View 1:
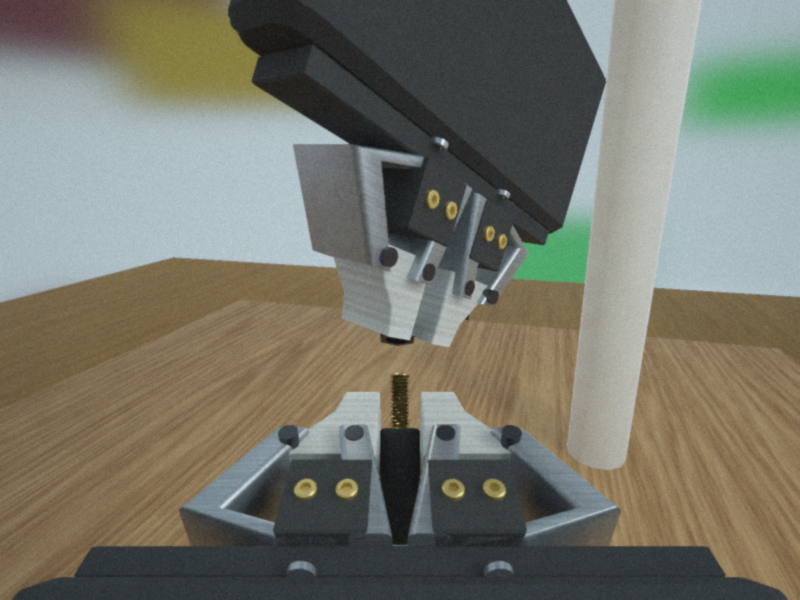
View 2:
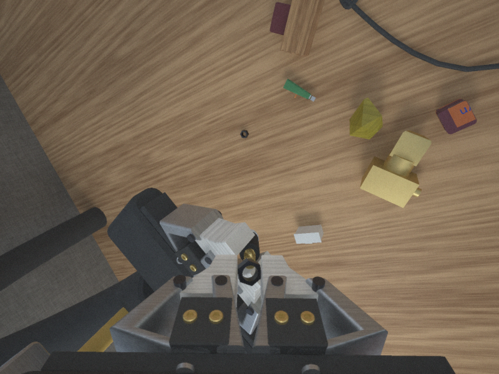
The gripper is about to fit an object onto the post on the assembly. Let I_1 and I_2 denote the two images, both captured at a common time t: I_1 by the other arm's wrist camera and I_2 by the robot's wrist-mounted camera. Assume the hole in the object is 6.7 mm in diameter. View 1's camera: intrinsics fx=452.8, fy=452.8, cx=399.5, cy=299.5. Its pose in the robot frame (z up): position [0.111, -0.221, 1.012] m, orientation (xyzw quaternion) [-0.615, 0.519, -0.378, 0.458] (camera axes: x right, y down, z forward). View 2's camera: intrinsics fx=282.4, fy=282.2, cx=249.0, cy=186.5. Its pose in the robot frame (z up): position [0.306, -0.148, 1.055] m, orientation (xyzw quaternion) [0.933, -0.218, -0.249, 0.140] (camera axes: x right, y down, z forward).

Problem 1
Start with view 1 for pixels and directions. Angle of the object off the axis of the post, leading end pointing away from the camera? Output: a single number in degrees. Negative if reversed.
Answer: -12
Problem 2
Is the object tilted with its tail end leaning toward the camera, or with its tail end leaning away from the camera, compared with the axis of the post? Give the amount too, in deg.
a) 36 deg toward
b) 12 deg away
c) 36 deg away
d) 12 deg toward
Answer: b
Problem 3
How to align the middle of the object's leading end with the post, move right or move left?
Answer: Right
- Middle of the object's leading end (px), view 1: (397, 340)
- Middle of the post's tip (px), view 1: (400, 374)
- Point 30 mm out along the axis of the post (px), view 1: (400, 269)
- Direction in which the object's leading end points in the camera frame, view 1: [-0.04, 0.91, -0.42]
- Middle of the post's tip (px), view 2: (249, 263)
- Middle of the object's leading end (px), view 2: (248, 270)
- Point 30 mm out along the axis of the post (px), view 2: (249, 292)
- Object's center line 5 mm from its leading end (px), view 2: (250, 273)
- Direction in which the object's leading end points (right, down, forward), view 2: [-0.18, 0.01, 0.98]
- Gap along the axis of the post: 9.4 mm
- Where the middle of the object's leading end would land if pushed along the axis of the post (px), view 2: (248, 262)
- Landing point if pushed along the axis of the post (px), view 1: (397, 373)
